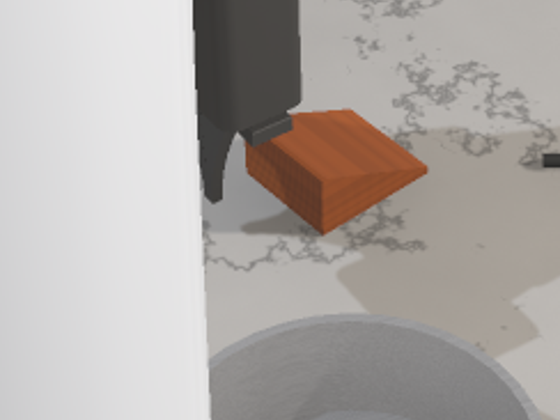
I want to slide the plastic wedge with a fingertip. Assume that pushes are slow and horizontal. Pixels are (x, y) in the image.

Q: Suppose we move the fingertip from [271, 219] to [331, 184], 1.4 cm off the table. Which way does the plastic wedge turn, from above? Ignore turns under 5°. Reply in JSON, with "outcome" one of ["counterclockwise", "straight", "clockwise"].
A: {"outcome": "counterclockwise"}

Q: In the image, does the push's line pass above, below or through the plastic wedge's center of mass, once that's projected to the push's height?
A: Below it

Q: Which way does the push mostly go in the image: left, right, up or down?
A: right
